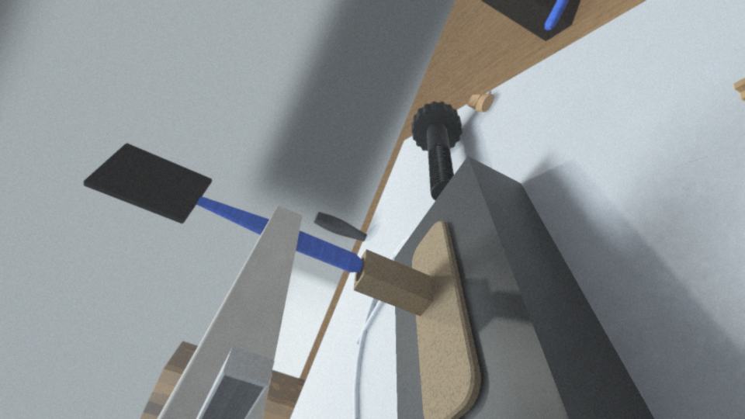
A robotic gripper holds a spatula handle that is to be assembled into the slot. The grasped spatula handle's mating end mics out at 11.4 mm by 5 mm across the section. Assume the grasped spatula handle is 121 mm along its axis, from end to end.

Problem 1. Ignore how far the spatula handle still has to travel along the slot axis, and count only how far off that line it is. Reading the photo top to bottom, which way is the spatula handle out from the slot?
Toward the top
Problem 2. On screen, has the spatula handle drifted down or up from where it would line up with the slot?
Up
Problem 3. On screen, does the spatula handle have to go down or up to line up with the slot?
Down
